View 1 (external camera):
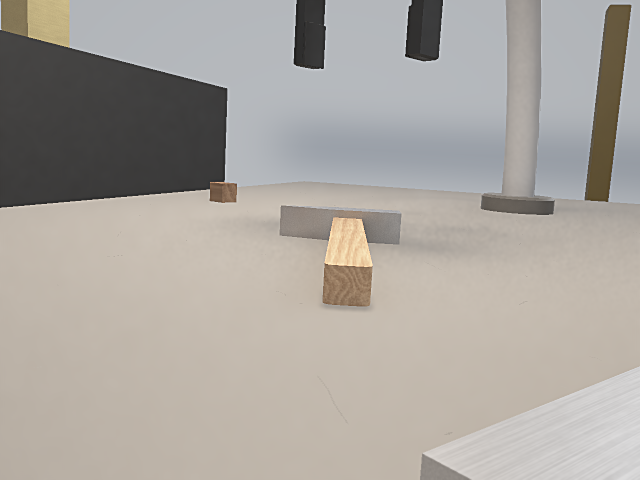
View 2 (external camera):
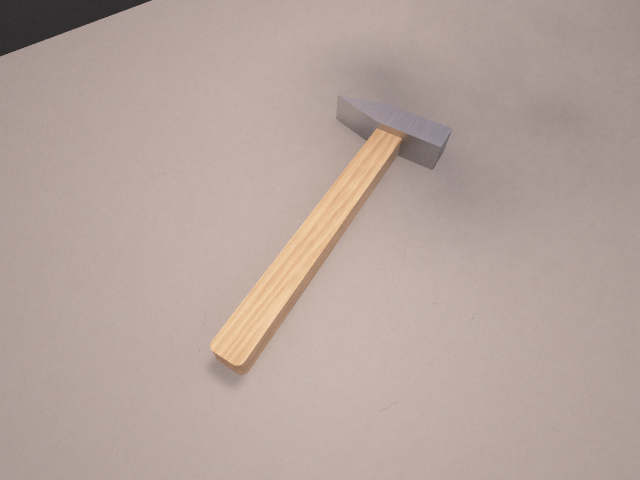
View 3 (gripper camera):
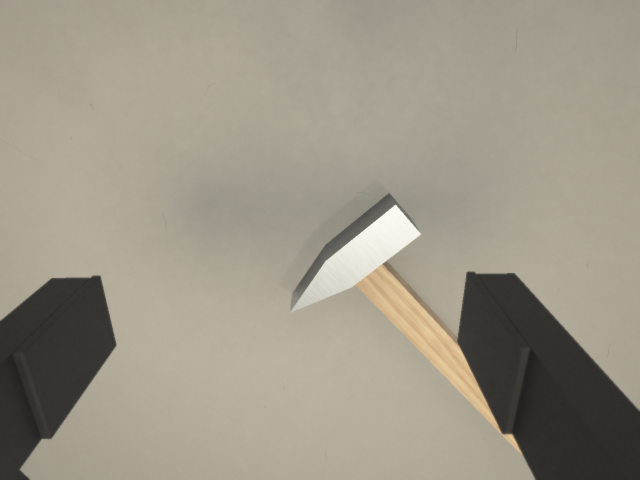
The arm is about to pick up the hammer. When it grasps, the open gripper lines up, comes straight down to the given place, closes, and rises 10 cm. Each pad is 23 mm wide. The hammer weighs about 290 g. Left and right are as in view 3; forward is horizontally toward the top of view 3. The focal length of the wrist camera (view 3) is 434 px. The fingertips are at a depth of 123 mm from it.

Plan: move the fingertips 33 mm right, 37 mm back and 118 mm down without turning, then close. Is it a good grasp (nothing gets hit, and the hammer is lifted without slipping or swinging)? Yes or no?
Yes

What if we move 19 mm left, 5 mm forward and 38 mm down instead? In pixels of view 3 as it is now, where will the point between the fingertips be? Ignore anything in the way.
(238, 240)

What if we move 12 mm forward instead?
(284, 271)
